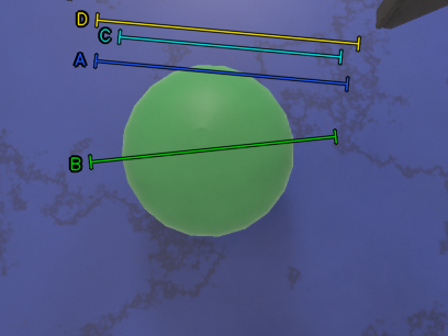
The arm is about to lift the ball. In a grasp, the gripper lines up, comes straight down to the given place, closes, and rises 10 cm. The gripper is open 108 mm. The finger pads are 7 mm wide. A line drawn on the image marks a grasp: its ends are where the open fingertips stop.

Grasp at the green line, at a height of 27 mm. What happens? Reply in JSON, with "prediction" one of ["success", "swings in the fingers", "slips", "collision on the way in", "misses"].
{"prediction": "success"}
